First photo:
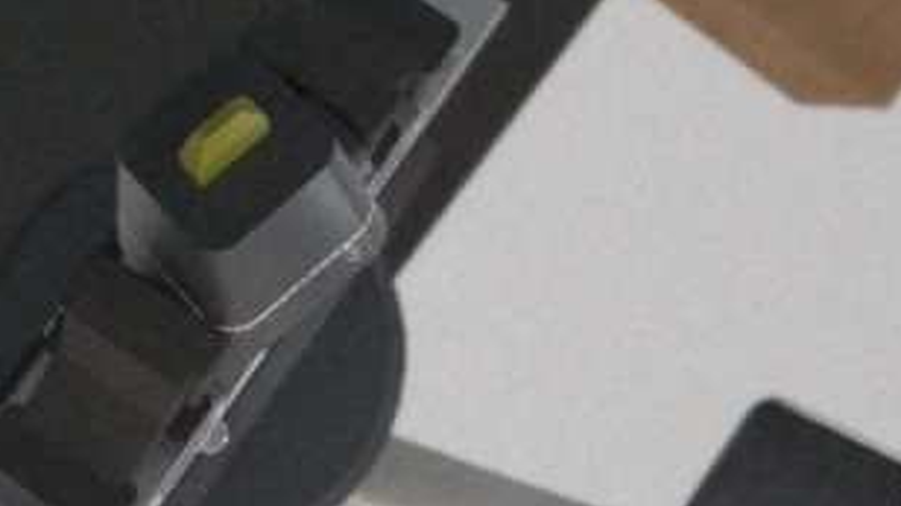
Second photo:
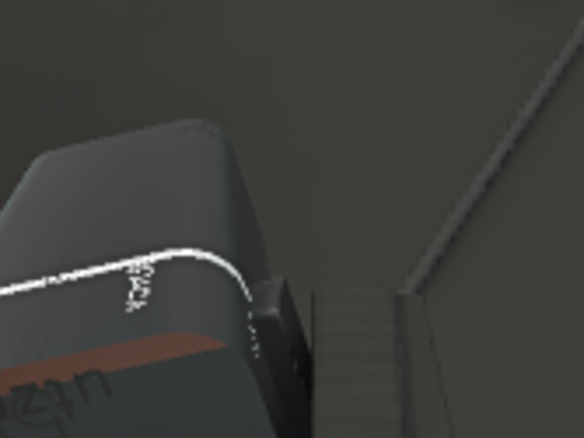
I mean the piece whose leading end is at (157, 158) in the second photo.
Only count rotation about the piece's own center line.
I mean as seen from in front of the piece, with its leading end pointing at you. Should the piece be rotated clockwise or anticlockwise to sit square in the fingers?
anticlockwise
